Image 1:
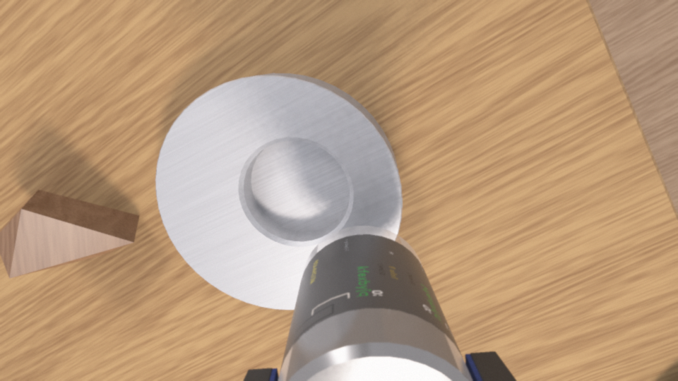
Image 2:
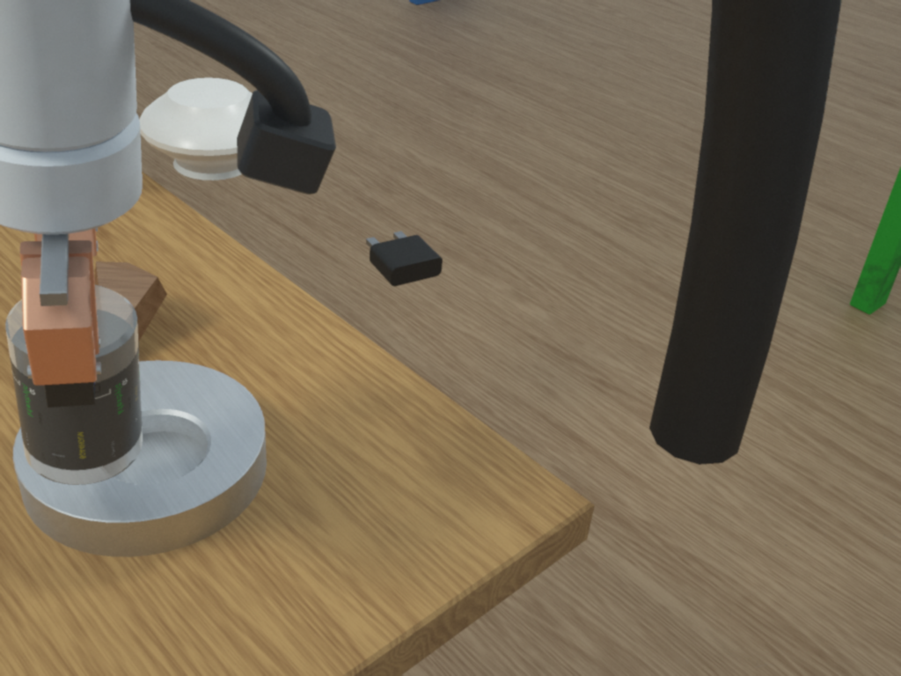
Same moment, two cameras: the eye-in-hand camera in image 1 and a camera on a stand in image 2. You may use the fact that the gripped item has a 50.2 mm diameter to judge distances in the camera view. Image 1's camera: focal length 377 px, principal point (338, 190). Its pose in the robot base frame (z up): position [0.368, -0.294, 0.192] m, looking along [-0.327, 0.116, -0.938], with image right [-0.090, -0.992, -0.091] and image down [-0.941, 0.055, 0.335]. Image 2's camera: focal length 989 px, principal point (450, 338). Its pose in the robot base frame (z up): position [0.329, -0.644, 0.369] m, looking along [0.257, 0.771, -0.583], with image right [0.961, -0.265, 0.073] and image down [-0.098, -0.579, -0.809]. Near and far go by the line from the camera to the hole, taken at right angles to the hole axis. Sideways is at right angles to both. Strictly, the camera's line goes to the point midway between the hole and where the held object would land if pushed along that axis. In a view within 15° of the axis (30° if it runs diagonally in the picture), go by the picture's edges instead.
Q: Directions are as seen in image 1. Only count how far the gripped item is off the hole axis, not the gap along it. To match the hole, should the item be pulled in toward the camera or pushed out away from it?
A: Pulled in
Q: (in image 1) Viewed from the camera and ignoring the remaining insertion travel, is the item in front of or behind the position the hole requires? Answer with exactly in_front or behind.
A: behind
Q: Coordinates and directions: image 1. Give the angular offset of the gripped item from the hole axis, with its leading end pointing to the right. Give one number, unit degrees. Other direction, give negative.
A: -3
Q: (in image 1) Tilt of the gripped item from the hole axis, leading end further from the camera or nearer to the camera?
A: further
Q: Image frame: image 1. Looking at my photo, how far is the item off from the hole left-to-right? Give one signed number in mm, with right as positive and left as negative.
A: +39.3 mm
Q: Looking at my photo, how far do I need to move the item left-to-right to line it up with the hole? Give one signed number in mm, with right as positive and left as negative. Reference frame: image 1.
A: -39.3 mm
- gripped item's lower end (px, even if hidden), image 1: (362, 280)
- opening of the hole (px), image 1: (295, 194)
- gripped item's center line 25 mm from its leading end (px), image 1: (365, 315)
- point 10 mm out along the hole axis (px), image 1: (290, 202)
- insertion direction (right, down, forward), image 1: [0.09, -0.33, 0.94]
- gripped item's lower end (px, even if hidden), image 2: (84, 446)
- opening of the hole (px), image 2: (153, 445)
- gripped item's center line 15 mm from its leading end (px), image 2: (82, 422)
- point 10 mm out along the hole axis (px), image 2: (151, 430)
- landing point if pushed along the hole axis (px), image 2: (94, 497)
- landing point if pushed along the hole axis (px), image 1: (364, 244)
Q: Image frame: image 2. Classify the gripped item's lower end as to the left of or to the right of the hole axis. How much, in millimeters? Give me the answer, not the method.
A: 30.8 mm left
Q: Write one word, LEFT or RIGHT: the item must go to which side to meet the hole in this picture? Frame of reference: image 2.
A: RIGHT
